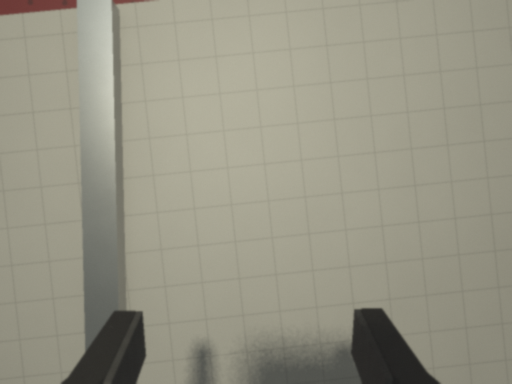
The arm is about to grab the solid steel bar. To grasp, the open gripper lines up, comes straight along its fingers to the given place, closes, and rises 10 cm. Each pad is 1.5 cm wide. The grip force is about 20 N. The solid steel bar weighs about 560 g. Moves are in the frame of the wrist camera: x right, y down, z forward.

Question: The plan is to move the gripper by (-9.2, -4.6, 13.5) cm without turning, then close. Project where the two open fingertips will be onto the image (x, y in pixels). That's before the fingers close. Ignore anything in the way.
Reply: (51, 182) and (150, 182)

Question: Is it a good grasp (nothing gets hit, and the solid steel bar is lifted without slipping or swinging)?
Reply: Yes.
